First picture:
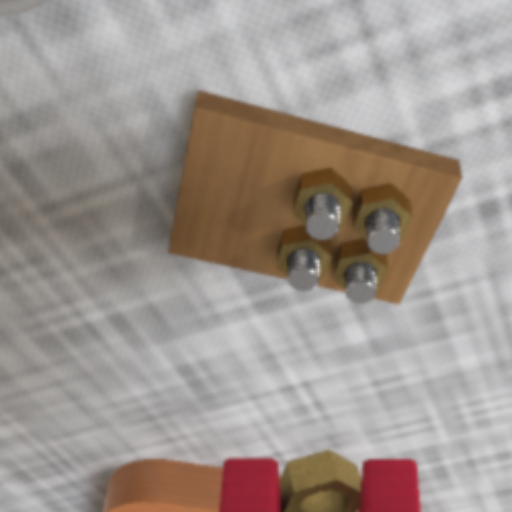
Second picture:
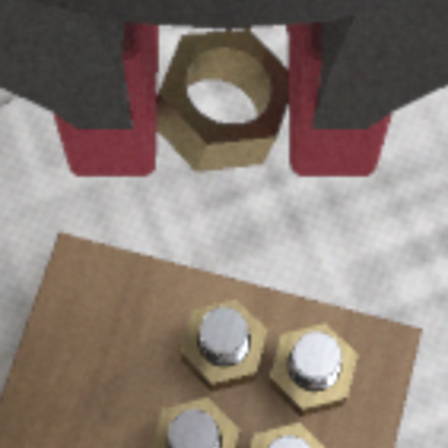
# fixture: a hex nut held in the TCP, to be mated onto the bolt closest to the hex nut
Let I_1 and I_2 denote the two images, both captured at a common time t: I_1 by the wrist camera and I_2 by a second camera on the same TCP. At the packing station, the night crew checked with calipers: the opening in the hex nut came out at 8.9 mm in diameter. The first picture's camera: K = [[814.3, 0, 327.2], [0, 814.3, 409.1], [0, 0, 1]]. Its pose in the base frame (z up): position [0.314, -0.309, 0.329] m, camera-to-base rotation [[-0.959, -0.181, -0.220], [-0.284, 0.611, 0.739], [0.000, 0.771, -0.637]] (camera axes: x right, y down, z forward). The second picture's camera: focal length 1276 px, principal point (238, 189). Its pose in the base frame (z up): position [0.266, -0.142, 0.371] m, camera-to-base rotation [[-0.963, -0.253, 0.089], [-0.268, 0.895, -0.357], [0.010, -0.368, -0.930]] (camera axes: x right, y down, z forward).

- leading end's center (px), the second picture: (216, 116)
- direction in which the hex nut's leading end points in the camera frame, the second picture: [-0.20, 0.41, 0.89]
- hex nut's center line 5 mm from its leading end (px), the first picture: (321, 498)
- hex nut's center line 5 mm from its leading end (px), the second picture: (225, 93)
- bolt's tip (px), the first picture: (322, 227)
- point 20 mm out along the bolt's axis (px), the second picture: (224, 293)
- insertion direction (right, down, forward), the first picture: [0.00, -0.77, 0.64]
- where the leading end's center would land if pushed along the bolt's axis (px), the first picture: (318, 214)

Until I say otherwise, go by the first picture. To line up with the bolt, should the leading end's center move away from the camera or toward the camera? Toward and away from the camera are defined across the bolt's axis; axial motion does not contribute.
away

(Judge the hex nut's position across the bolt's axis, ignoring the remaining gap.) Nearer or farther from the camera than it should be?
nearer

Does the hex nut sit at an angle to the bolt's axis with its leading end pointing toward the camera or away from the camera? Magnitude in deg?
3° away

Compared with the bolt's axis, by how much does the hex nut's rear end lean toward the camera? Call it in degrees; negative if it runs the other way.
+3
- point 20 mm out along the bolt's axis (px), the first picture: (322, 284)
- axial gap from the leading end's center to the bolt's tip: 0.0734 m
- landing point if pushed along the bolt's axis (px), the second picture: (218, 308)
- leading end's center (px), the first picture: (316, 476)
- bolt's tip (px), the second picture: (224, 329)

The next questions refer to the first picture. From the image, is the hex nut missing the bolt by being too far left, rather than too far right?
Yes

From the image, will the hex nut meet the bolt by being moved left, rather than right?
No

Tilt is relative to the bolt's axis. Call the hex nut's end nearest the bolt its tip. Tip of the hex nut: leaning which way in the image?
Left

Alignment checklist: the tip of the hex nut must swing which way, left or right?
right

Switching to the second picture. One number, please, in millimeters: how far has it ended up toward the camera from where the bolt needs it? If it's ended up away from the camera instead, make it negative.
-3.6 mm

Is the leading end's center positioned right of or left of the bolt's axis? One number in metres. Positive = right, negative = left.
-0.0008
